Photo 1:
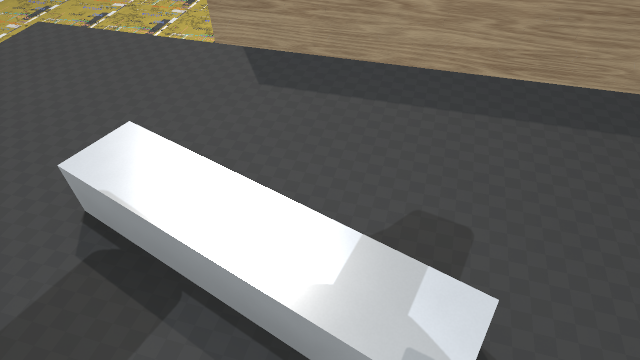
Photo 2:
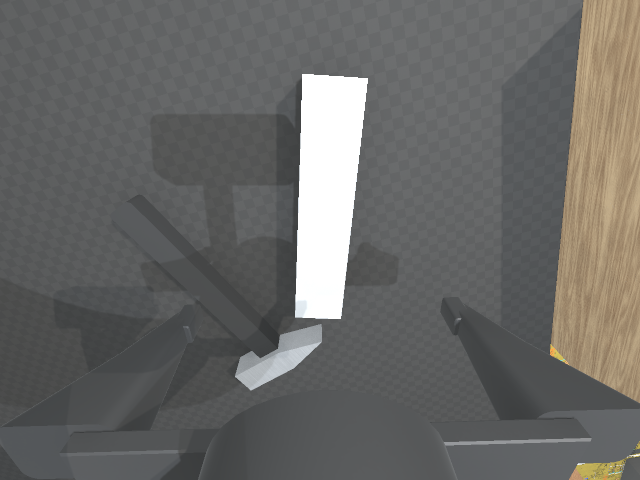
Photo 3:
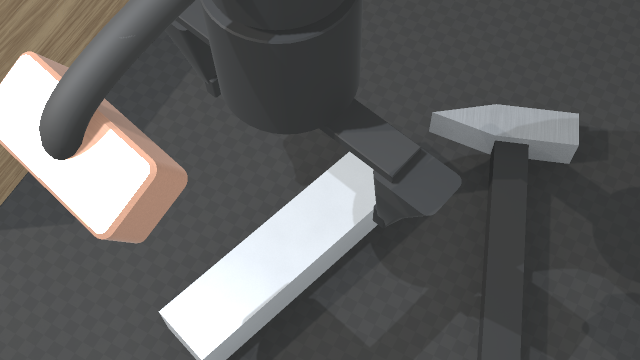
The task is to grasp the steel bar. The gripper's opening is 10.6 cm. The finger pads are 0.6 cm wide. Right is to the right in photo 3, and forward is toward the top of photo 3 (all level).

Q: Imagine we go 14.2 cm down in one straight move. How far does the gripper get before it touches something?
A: About 13.8 cm
